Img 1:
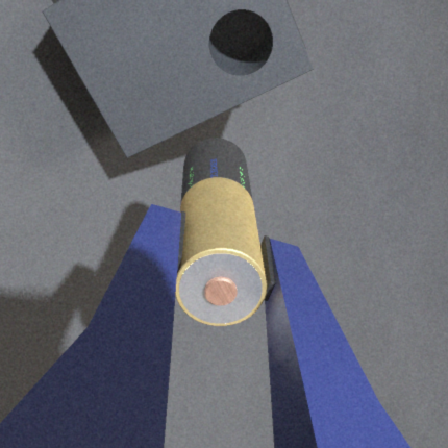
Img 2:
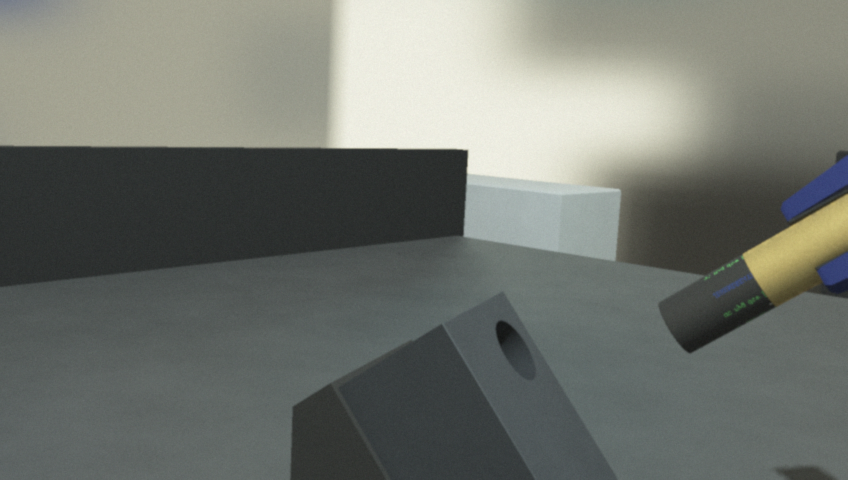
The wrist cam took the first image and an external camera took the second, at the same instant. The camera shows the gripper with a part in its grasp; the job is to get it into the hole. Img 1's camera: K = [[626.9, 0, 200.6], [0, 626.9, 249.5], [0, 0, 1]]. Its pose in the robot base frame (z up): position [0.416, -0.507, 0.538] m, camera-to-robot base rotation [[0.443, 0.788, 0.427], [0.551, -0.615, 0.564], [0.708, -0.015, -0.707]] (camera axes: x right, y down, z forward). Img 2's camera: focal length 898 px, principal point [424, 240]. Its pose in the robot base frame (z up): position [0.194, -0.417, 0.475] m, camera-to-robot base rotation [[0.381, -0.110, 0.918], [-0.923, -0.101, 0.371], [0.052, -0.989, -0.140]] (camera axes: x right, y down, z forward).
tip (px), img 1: [215, 167]
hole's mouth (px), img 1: [241, 43]
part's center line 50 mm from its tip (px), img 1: [218, 252]
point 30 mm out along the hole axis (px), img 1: [245, 63]
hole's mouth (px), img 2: [516, 350]
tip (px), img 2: [674, 327]
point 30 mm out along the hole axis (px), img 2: [597, 302]
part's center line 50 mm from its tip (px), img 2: [824, 244]
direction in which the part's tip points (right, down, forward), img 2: [-0.77, 0.52, 0.37]
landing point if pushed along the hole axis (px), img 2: [565, 387]
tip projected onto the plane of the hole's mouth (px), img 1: [214, 124]

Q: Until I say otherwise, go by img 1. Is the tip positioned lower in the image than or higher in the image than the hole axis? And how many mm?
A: lower, 27.0 mm

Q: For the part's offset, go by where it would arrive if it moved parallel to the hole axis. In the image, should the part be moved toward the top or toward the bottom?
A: Top

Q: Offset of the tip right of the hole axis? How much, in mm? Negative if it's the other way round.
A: -8.3

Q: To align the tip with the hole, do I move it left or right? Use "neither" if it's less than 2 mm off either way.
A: right

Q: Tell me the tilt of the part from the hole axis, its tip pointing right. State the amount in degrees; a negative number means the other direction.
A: -1

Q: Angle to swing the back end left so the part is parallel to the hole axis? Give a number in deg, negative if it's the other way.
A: 1

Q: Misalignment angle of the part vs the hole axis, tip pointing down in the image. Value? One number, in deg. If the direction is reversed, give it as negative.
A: 0
